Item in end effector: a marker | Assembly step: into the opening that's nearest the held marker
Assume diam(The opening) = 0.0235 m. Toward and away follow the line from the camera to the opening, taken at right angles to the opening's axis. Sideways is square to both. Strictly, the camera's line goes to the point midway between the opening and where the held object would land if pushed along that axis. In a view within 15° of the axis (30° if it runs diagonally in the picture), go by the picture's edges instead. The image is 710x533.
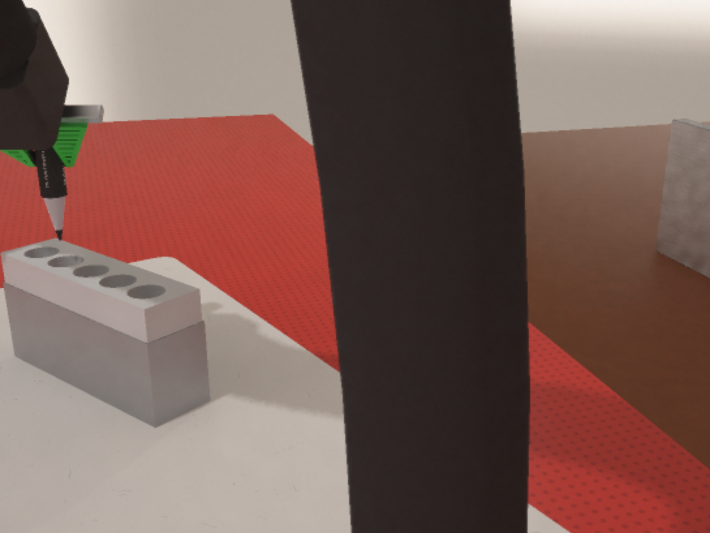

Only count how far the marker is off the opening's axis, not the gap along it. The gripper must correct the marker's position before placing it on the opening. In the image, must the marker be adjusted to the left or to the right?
To the right
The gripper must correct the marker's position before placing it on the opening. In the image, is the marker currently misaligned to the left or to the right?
To the left
